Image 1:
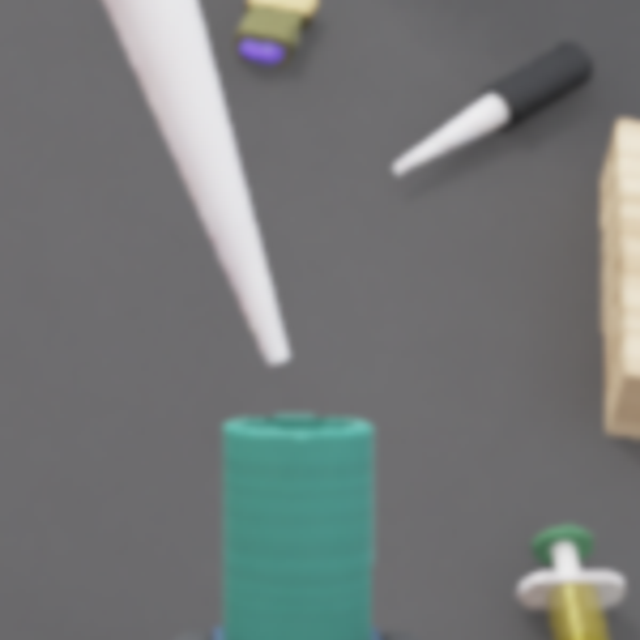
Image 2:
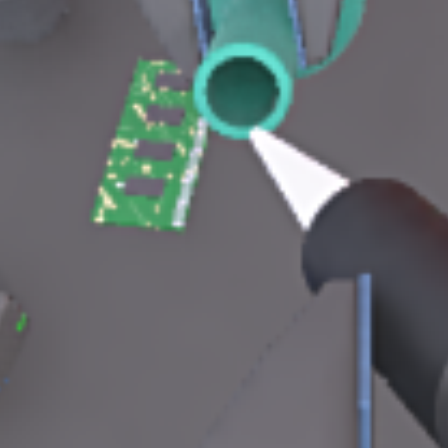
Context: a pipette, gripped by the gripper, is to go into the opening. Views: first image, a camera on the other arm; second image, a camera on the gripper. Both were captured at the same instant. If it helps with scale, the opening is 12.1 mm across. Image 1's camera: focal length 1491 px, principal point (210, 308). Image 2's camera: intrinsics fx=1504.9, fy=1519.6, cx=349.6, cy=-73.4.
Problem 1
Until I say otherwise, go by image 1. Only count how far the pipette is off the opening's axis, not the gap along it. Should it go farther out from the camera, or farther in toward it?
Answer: Farther in toward the camera, 5.6 mm.

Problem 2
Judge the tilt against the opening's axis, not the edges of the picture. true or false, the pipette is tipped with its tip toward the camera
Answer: true

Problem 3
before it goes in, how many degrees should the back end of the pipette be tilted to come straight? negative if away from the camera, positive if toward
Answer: +3°

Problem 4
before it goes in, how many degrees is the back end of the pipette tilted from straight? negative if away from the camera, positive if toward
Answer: -3°

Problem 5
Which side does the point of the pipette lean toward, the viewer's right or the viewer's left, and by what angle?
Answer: The viewer's right, 20°

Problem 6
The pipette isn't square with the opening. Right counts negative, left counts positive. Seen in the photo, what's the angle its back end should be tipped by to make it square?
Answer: -20°

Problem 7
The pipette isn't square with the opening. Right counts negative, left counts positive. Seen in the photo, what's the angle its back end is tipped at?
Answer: 20°

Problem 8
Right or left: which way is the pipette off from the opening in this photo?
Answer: It's off to the left.

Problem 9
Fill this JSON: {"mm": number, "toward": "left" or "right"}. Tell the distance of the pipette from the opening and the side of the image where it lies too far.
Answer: {"mm": 2.1, "toward": "left"}
